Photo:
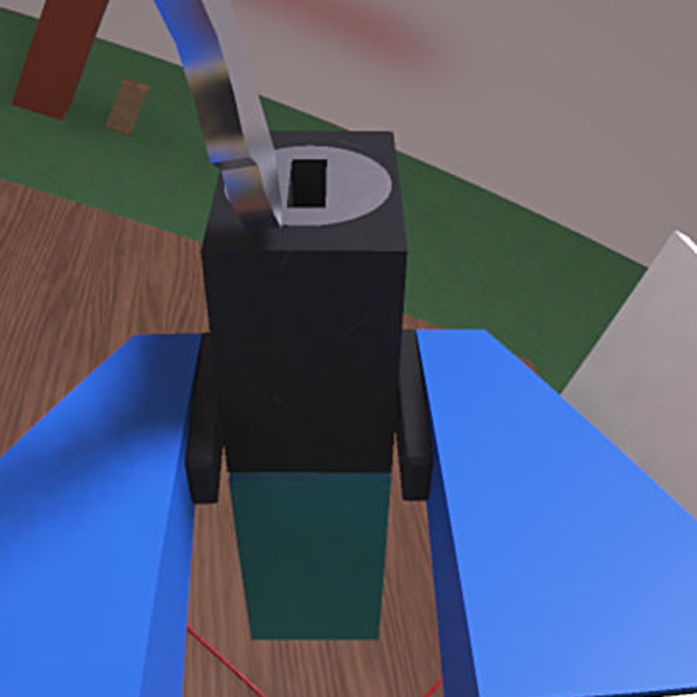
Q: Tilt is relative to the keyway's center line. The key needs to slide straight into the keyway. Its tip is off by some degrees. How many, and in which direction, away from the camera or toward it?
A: 15 degrees, away from the camera.
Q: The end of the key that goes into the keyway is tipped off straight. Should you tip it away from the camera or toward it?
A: toward
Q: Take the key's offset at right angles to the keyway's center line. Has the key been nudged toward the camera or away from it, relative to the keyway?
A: Toward it
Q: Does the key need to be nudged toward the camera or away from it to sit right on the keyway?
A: Away from it
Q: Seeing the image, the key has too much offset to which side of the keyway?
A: The left
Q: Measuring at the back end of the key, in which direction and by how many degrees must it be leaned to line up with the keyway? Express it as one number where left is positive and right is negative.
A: -10°
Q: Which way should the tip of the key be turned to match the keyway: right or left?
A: Left
